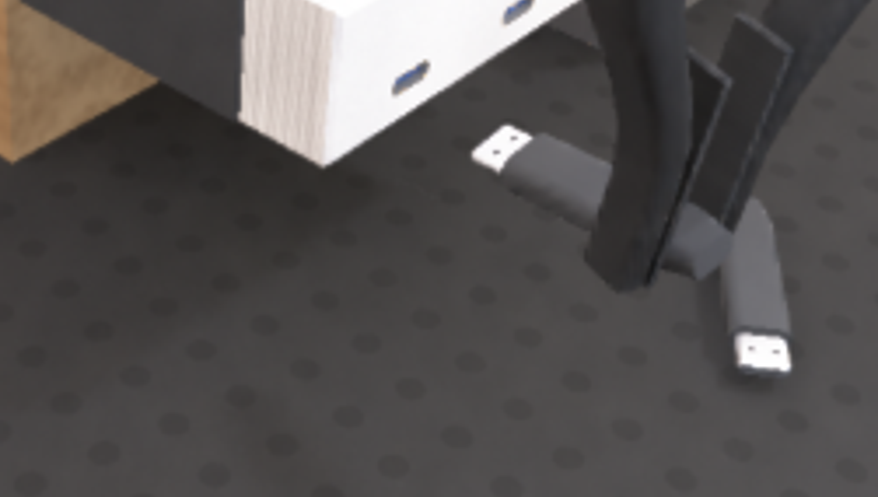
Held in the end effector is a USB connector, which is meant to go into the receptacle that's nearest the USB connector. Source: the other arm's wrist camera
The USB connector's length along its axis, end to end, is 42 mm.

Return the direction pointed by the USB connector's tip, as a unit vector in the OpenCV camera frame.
[-0.62, -0.32, 0.72]
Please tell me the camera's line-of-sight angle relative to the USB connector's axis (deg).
51
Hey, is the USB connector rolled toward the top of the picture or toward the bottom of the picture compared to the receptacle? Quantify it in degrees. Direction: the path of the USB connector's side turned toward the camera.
Can't tell exactly from this view: probably between 5° down and 35° down. A closer look or another angle would help.
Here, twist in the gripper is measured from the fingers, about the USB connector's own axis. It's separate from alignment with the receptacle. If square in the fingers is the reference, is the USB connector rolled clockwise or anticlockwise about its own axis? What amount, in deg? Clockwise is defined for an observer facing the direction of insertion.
Unclear from this view: somewhere between 1° clockwise and 29° anticlockwise. A closer look or another angle would help.
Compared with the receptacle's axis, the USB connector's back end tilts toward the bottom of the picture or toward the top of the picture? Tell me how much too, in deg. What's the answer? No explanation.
1° up
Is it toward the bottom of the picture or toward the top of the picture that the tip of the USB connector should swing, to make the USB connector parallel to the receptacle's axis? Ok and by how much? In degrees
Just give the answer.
1° up
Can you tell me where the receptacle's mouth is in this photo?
[410, 78]
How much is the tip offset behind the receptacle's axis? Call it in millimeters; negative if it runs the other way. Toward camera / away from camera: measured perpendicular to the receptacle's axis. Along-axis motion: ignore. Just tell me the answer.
1.4
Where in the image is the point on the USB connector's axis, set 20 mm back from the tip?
[589, 193]
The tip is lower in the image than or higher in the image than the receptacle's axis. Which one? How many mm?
3.3 mm lower
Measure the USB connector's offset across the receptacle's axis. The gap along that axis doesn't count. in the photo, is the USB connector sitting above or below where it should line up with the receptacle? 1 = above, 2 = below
2
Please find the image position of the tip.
[490, 144]
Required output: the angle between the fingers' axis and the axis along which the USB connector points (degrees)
72
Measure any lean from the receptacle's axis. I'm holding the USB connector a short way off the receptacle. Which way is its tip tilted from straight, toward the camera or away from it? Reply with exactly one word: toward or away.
away
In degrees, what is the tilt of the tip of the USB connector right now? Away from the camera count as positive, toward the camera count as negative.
+14°
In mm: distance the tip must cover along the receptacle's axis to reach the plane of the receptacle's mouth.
16.4 mm
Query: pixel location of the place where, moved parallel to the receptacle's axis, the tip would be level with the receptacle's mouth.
[404, 99]
